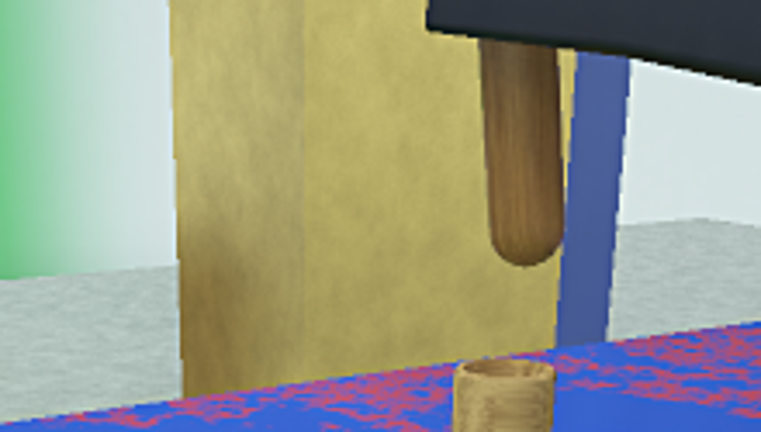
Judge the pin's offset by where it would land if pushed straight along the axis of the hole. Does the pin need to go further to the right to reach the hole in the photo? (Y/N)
N
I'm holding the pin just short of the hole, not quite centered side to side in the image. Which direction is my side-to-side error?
Rightward.
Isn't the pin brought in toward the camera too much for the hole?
No
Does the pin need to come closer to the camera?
Yes.
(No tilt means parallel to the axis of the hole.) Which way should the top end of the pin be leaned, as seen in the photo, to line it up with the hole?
Right
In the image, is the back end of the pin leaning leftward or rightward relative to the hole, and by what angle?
Leftward, 7°
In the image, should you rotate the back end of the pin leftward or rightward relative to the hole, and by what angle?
Rightward, 7°
